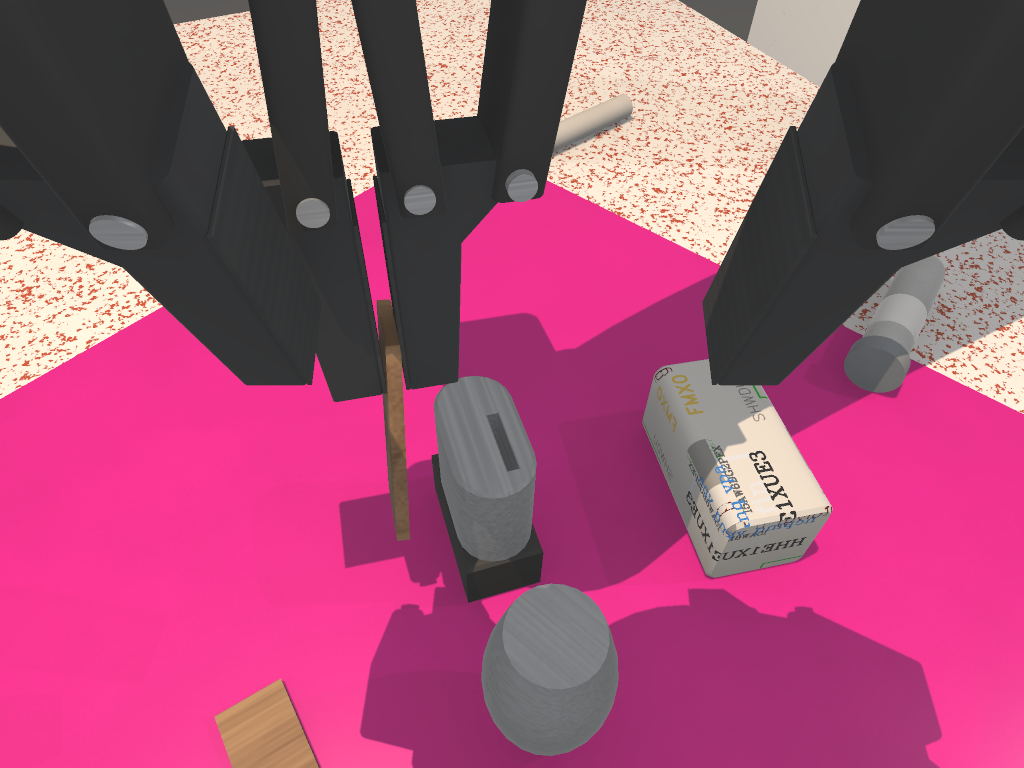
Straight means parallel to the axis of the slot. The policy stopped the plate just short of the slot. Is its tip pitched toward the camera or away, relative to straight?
Its tip is pitched toward the camera.

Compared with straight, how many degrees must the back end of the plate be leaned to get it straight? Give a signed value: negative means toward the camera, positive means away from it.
-15°

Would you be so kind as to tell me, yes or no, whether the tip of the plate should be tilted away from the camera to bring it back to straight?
Yes

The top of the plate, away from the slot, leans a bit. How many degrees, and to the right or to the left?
3° to the right

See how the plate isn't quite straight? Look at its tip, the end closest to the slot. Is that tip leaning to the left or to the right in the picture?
Left

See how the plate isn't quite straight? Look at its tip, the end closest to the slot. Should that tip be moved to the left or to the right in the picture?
Right

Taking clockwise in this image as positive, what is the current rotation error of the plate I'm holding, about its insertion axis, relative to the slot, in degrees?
+4°

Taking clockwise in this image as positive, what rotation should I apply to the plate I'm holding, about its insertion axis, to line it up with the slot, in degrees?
-4°

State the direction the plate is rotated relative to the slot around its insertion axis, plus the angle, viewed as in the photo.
clockwise, 4°

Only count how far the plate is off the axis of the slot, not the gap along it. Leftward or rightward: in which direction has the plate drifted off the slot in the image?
Leftward

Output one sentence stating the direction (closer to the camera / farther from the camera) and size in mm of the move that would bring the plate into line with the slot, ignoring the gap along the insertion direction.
Move it 24.0 mm farther from the camera.

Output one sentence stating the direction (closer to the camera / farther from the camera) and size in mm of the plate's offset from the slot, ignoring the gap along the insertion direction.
The plate is 24.0 mm closer to the camera.
